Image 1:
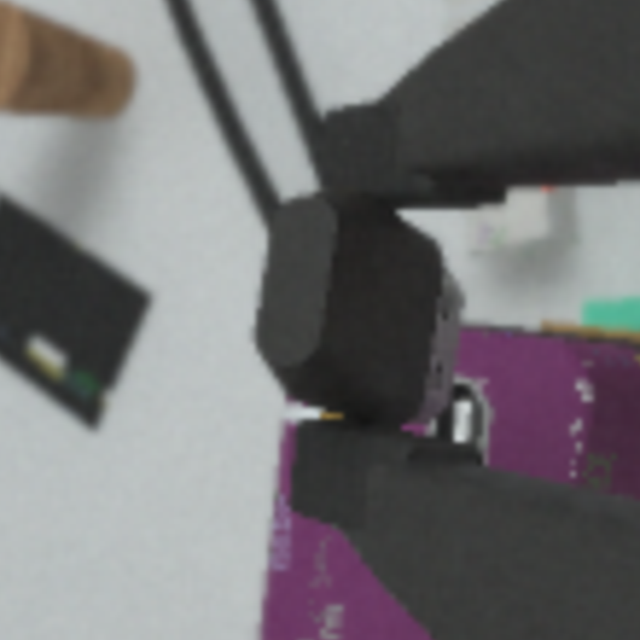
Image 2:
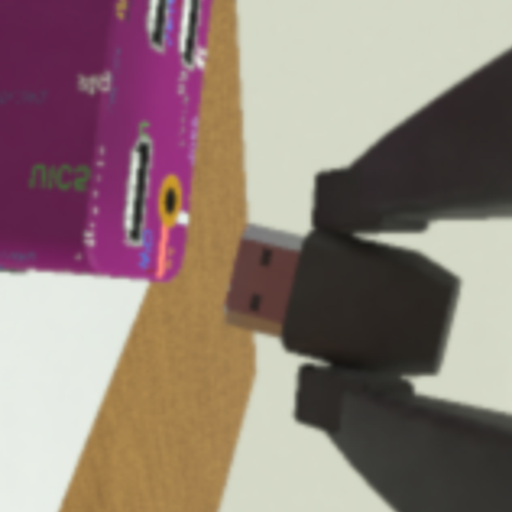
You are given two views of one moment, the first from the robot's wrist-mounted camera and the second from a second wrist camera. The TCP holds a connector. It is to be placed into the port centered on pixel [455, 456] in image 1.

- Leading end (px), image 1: (435, 347)
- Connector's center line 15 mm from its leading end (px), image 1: (370, 316)
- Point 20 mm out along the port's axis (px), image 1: (374, 464)
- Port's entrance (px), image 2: (137, 190)
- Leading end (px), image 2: (237, 273)
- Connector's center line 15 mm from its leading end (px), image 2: (341, 299)
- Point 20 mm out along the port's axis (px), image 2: (267, 197)
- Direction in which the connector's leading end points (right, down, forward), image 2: [-0.93, -0.24, 0.29]
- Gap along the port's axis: 18 mm
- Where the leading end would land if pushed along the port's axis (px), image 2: (117, 263)
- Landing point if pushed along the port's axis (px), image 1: (503, 351)
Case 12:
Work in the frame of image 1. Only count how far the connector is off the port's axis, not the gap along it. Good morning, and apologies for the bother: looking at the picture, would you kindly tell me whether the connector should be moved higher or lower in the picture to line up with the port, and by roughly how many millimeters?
Lower, by 10 mm
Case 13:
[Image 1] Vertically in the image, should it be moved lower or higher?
Lower
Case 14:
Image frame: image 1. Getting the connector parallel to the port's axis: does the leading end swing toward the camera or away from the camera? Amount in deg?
Toward, 1°
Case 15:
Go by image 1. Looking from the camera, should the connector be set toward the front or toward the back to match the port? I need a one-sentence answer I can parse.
It should be set toward the back.
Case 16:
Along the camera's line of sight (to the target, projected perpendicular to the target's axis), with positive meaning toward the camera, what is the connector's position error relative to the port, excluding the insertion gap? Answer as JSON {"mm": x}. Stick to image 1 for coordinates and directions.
{"mm": 5}
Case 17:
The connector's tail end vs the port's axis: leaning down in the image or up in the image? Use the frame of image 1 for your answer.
Up
